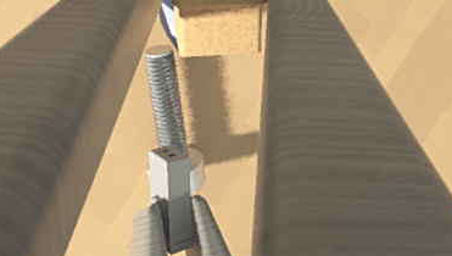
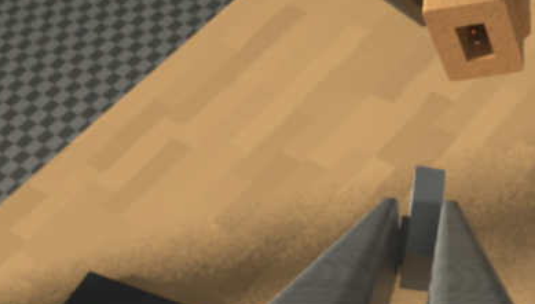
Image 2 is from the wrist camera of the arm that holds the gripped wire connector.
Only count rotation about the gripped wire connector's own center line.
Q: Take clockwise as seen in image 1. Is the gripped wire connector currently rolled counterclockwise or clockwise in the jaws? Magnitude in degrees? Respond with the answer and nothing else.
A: counterclockwise, 8°

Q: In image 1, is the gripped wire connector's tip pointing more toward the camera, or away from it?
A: toward

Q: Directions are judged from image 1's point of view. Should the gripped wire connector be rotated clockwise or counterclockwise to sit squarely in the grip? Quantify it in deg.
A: clockwise, 8°

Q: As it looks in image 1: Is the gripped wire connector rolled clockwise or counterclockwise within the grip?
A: counterclockwise
